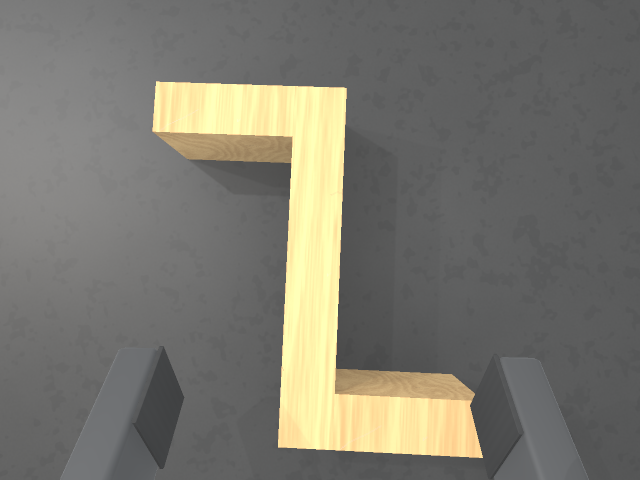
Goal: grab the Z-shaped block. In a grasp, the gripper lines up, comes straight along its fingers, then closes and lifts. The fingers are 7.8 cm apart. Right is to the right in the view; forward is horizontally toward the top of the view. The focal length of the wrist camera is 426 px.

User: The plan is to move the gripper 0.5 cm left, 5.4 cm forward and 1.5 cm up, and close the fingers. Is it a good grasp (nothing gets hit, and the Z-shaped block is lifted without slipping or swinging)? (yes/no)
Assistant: no

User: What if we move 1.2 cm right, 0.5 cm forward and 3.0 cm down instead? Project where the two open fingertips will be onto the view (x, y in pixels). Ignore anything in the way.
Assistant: [244, 334] and [482, 340]

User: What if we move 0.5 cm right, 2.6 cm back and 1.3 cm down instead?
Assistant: [205, 456] and [482, 465]

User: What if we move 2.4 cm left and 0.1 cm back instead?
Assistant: [82, 376] and [385, 384]
